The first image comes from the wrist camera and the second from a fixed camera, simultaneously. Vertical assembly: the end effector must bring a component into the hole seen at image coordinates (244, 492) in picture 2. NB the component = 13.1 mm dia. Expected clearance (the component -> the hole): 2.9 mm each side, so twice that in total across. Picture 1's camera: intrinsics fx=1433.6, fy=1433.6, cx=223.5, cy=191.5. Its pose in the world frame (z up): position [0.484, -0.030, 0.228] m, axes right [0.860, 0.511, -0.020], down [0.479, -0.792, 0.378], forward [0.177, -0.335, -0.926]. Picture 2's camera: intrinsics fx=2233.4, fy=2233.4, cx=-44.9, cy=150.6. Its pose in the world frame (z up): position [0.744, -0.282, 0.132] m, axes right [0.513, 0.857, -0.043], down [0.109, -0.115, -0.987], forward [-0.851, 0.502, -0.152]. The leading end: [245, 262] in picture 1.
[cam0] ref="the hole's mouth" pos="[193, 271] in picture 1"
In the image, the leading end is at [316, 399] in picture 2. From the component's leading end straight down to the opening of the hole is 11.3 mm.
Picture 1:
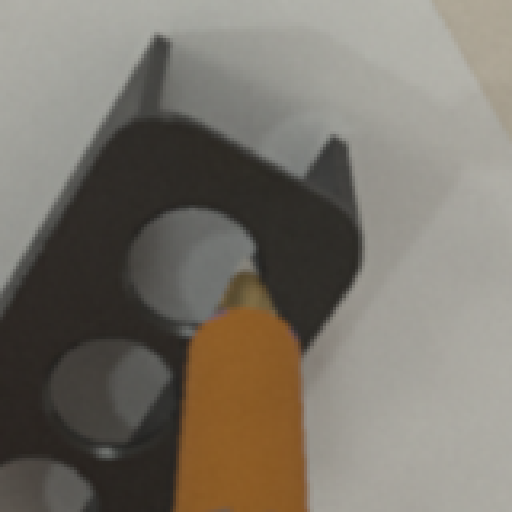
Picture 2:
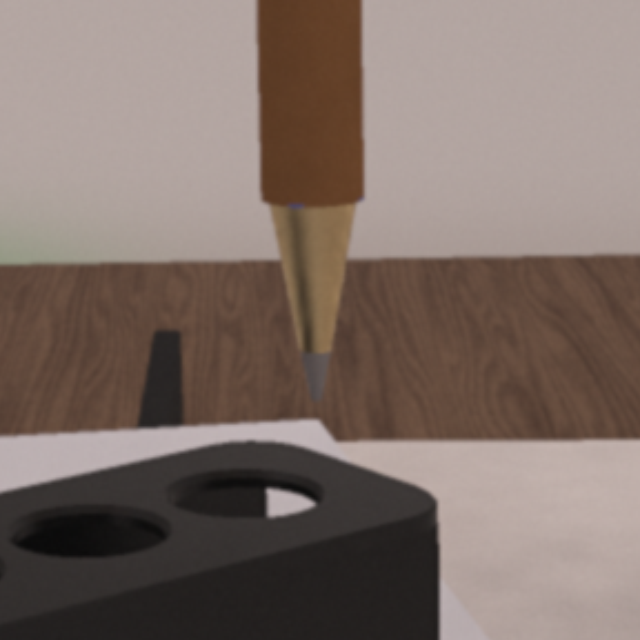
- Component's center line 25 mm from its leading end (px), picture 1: [244, 351]
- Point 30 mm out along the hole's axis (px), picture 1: [183, 375]
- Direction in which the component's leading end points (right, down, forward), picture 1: [0.02, -0.38, 0.93]
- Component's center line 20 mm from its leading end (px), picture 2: [313, 247]
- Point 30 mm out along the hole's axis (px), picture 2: [238, 264]
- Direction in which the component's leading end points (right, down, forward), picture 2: [0.04, 0.99, 0.15]
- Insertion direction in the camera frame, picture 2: [0.04, 0.99, 0.15]
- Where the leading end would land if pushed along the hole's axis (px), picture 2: [317, 483]
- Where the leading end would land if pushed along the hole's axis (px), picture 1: [246, 228]
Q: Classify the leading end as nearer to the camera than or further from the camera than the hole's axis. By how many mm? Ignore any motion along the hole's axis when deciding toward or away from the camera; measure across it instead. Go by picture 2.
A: 3.8 mm further
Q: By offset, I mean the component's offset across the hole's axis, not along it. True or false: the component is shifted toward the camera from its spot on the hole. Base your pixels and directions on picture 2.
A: False
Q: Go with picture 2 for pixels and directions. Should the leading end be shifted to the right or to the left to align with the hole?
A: Left
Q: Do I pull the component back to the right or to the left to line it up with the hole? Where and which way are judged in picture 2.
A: left
